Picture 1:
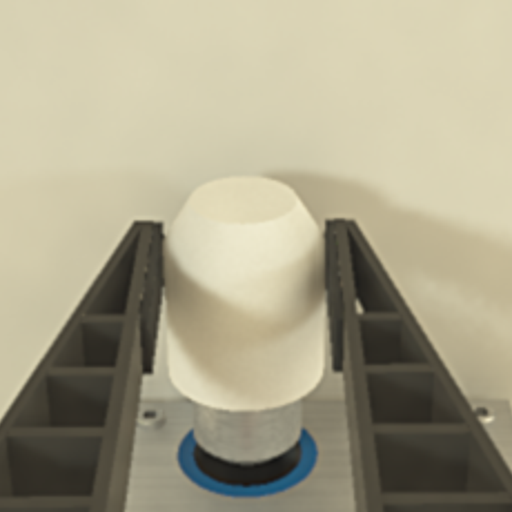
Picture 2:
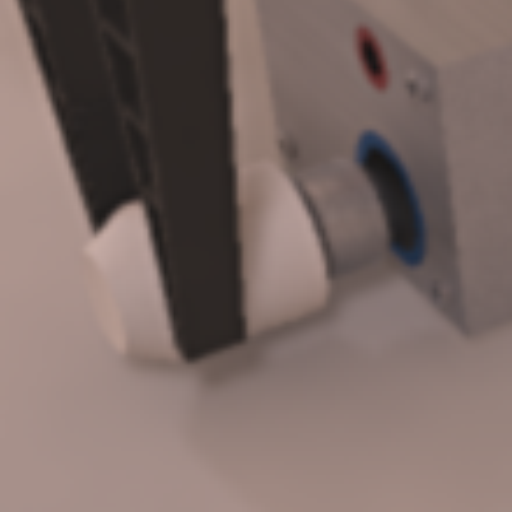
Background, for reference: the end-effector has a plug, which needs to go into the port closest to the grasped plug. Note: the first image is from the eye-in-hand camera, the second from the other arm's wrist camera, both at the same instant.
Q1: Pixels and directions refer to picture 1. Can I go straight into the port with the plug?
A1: Yes. It's lined up and straight, so push it straight in.
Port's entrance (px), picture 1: [247, 452]
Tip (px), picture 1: [247, 440]
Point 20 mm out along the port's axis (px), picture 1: [245, 345]
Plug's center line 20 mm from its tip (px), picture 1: [245, 332]
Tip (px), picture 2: [377, 204]
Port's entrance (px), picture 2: [390, 199]
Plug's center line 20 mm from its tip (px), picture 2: [252, 249]
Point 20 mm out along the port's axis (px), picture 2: [266, 243]
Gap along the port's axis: 2.2 mm
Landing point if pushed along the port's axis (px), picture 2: [390, 199]
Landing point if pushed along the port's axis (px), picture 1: [247, 452]
